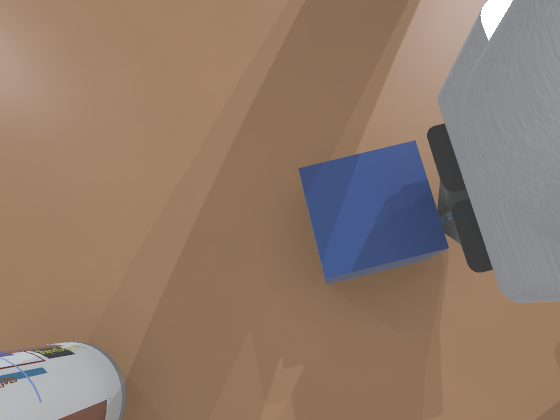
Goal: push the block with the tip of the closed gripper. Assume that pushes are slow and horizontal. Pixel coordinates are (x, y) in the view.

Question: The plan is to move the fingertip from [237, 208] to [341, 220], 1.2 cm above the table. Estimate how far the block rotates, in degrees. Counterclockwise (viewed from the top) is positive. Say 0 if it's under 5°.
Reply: 0

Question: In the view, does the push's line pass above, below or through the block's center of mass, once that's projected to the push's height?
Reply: Through it

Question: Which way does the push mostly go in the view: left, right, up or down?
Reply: right
